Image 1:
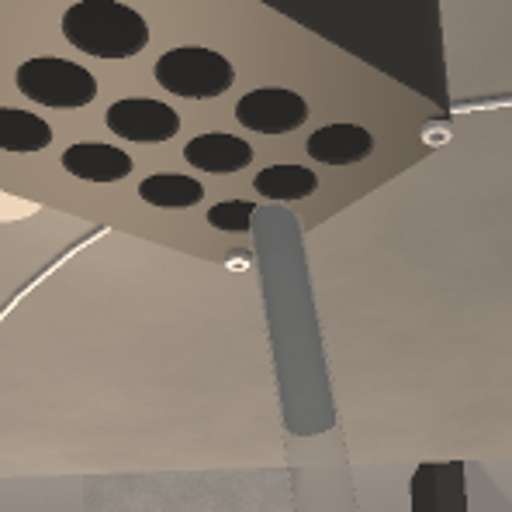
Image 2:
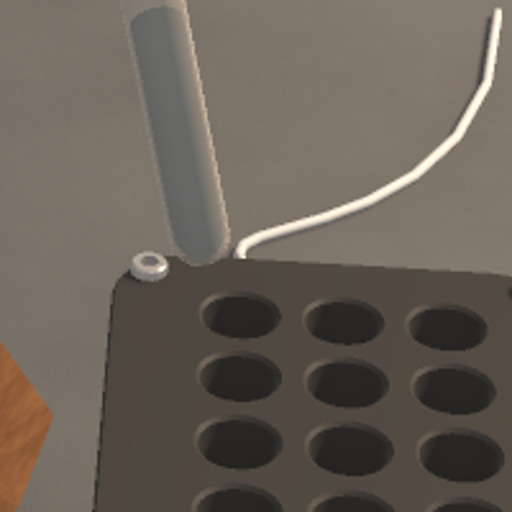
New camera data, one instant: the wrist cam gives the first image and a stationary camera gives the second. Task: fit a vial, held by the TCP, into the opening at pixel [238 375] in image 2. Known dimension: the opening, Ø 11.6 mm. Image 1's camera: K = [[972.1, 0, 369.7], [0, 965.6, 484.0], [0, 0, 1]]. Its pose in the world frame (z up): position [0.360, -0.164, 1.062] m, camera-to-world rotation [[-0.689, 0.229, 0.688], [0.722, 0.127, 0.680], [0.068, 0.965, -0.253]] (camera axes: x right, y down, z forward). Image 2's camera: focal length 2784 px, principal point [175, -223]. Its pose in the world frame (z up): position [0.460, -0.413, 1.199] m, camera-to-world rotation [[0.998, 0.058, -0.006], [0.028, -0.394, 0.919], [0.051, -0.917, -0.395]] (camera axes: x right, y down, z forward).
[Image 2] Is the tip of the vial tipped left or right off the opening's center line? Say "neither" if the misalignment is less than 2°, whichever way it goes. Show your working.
Tip at [203, 259]
30 mm back along its center line: [168, 82]
If it were straight, that would be at [215, 75]
The difference has a component of 46.3 px left
At about 7.25 px/mm, that's 46.3 / 7.25 = 6.4 mm
Its rear end leans asin(6.4 / 30) = 12° that way, so its tip points right
Answer: right

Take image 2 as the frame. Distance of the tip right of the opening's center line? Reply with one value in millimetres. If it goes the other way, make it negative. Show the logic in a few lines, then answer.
Tip at [203, 259], opening at [238, 375]
Gap along the axis ≈ 23.9 mm
Pushed straight in, it lands at [194, 398]
Its miss has a component of 42.4 px left
Scale that way ≈ 6.81 px/mm
Offset = 42.4 / 6.81 = 6.2 mm
Answer: -6.2

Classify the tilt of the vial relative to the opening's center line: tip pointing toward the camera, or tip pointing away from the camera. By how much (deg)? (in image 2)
away, 3°

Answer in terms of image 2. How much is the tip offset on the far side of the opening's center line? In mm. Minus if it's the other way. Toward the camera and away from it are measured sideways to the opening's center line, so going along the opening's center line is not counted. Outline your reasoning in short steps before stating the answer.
Image 2: tip at [203, 259], opening at [238, 375]
Image 1: tip at [272, 206], opening at [272, 111]
Let g be the gap along the axis, d the offset away from image 2's camera, and s the offset to the right in image 2
s ≈ -6.2 mm
In image 2 it looks 15.7 mm out along the axis: 0.82 g + 0.58 d + 0.01 s = 15.7
In image 1 it looks -0.7 mm across the axis (right is positive): 0.75 d - 0.66 s = -0.7
Solving: g = 23.7 mm, d = -6.4 mm
Answer: -6.4
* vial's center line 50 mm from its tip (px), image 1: [321, 485]
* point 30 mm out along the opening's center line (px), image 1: [279, 268]
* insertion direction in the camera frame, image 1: [-0.07, -0.97, 0.25]
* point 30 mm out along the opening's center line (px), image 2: [251, 201]
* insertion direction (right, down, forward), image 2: [-0.05, 0.92, 0.40]
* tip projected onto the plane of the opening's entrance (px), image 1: [266, 77]
